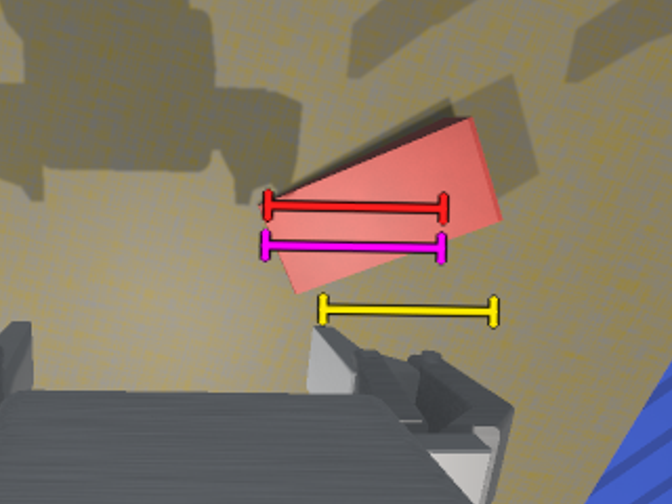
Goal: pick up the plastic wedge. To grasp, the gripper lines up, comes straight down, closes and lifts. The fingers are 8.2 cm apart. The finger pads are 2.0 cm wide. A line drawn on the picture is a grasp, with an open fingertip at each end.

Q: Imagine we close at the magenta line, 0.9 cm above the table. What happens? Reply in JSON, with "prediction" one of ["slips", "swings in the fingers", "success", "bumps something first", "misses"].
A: {"prediction": "bumps something first"}
